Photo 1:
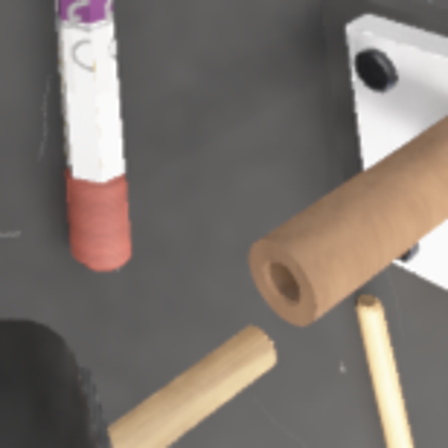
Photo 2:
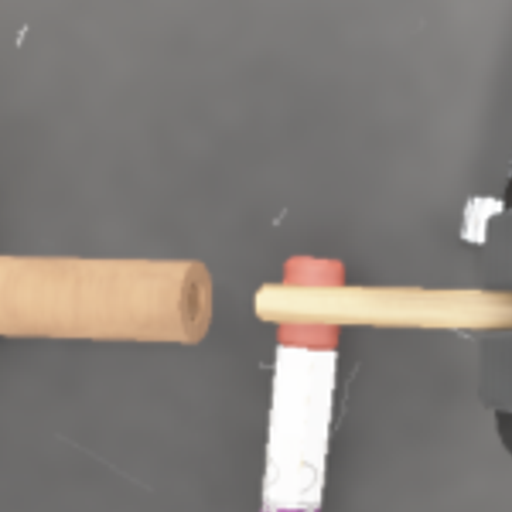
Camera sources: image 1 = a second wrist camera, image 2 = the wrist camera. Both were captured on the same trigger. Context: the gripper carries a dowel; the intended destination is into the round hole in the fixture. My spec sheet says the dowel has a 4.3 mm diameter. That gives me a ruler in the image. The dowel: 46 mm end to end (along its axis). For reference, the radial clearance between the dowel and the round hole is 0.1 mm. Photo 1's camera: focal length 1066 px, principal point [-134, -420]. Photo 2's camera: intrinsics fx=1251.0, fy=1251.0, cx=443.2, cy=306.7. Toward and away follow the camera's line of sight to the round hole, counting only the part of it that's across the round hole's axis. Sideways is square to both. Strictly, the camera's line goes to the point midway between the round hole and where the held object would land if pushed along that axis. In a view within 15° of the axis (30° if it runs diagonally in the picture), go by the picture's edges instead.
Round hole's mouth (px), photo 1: [281, 282]
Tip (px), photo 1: [263, 343]
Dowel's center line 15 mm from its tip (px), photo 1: [177, 407]
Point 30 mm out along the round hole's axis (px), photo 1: [113, 401]
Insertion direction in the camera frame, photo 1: [0.84, -0.11, 0.52]
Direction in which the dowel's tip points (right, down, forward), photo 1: [0.84, -0.11, 0.52]
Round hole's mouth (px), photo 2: [196, 302]
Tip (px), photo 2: [260, 302]
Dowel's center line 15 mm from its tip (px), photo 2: [382, 306]
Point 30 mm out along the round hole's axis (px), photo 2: [431, 309]
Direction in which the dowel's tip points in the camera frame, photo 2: [-0.98, -0.03, 0.20]
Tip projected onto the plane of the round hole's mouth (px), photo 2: [179, 300]
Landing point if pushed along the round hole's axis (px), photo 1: [316, 303]
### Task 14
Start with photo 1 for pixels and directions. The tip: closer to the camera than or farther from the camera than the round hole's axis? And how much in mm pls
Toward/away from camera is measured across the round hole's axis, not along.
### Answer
3.4 mm closer
